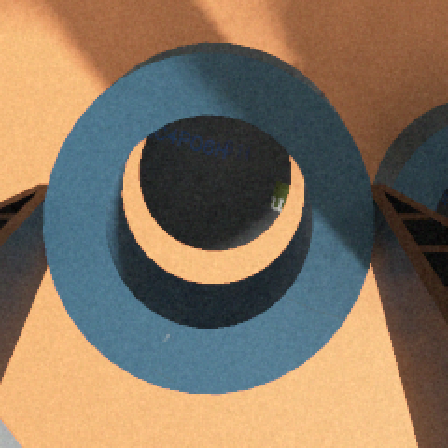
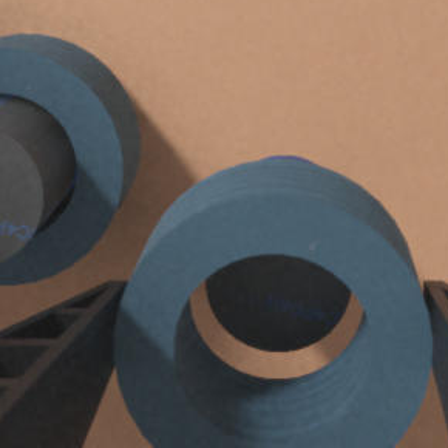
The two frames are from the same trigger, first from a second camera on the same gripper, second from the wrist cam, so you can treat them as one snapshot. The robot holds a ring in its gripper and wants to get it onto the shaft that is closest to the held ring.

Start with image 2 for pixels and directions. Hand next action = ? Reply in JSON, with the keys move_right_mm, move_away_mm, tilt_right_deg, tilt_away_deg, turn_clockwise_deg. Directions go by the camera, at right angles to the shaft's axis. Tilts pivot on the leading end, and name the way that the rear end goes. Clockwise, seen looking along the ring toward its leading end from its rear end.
{"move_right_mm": 0.1, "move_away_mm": 1.1, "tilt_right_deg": 0, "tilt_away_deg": 0, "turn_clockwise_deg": 0}
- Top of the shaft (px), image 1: (215, 172)
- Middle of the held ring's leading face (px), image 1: (213, 189)
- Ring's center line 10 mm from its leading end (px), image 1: (211, 206)
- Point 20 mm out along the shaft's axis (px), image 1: (210, 203)
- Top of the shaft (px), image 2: (278, 282)
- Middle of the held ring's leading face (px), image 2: (277, 295)
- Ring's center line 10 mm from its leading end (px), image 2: (275, 324)
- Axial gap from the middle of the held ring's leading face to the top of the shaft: 7 mm
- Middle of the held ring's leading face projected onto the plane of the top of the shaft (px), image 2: (278, 276)
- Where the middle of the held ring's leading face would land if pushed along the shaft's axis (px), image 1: (215, 178)
